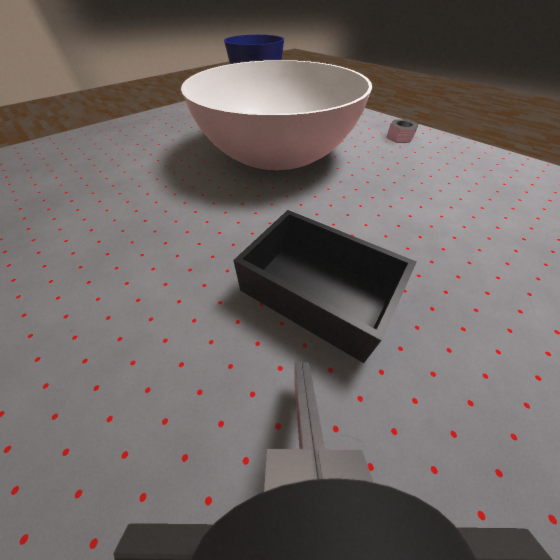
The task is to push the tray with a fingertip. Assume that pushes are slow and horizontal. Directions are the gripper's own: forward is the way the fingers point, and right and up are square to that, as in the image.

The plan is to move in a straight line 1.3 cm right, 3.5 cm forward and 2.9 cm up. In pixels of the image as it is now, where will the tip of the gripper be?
(318, 299)

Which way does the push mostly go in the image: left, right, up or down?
up

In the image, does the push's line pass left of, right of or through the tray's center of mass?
Through it

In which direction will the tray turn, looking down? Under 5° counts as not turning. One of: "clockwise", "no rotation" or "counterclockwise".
no rotation

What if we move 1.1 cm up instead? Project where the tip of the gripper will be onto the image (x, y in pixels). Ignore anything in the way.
(302, 353)

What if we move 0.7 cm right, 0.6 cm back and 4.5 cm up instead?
(319, 291)

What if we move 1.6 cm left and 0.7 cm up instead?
(271, 360)

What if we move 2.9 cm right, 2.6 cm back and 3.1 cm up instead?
(383, 339)

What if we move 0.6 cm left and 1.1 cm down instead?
(290, 390)
